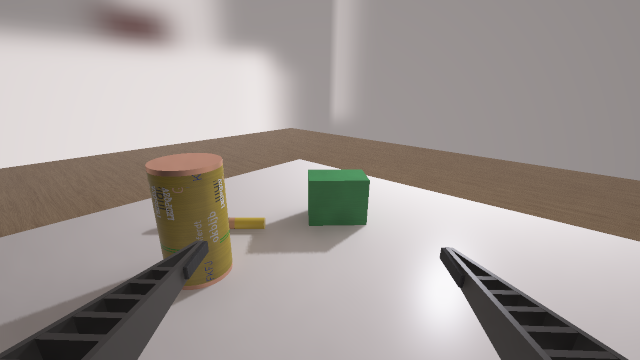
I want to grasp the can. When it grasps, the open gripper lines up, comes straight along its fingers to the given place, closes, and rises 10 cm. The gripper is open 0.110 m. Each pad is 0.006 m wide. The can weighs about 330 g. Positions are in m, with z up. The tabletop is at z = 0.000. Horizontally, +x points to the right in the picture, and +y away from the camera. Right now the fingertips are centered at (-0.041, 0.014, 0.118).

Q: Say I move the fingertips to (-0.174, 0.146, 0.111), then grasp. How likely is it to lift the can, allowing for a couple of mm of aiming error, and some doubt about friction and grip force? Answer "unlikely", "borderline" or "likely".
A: likely
